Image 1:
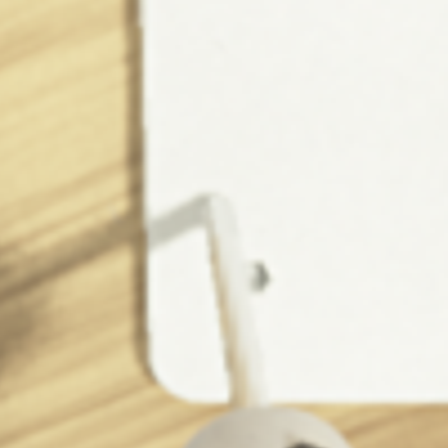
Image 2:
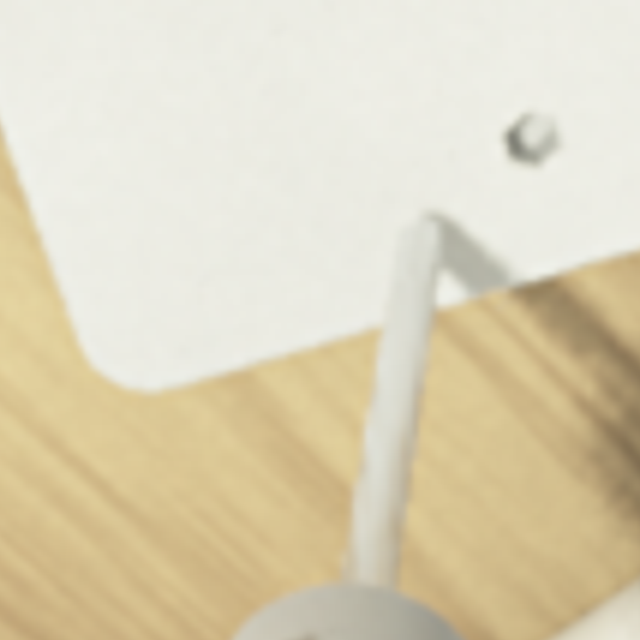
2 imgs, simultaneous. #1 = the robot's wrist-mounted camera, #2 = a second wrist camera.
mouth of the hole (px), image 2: [533, 142]
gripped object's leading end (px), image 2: [421, 235]
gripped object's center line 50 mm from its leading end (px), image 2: [362, 625]
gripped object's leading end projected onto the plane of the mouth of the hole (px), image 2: [419, 222]
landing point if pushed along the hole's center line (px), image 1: [218, 198]
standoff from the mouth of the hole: 2.1 mm
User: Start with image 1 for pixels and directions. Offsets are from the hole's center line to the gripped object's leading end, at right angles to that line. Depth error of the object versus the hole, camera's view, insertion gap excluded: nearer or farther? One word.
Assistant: nearer
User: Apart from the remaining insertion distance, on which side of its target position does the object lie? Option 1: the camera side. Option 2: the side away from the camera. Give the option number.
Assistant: 1
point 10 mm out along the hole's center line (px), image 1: [251, 334]
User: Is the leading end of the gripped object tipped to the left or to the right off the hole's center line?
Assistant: left
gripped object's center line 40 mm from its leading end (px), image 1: [247, 390]
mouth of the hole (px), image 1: [250, 279]
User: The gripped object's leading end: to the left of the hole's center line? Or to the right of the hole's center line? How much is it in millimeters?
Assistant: left, 2.9 mm
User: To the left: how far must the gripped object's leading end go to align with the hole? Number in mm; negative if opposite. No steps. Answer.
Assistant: -2.9
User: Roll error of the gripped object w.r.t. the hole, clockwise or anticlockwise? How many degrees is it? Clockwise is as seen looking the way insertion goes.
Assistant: Unclear from this view: probably between 21 degrees clockwise and 11 degrees anticlockwise. I'd look again from closer, or from another side.
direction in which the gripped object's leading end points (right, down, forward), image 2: [0.15, -0.60, 0.79]
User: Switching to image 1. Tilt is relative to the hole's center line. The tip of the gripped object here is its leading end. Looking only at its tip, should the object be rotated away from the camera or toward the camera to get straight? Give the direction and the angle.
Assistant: Toward the camera, 8°
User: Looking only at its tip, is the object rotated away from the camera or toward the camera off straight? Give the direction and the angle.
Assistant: Away from the camera, 8°
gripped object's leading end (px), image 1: [218, 209]
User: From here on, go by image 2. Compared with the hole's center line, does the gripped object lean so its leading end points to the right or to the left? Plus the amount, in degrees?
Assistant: right, 8 degrees
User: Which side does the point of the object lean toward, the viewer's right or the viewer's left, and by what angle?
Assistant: The viewer's right, 8°
